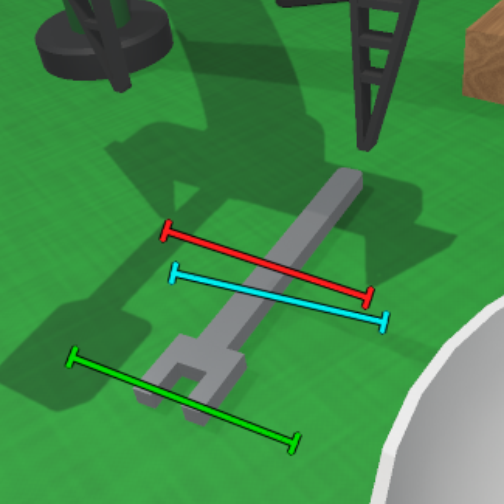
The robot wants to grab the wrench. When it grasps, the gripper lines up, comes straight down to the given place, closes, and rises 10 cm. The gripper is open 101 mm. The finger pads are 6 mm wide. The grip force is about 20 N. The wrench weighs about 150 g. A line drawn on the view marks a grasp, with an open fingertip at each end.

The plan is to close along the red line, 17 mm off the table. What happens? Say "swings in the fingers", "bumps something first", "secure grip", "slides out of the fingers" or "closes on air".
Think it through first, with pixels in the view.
Open fingertips: (165, 230) and (368, 297)
Way in: clear.
Between the pads: nothing. They close 9 mm short of it.
Answer: closes on air
